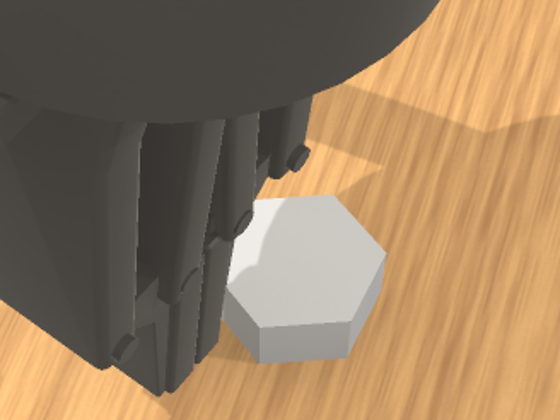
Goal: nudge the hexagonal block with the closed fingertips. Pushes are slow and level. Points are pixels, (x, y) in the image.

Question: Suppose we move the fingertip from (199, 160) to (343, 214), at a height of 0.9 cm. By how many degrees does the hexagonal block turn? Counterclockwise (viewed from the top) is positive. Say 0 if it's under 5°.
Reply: -56
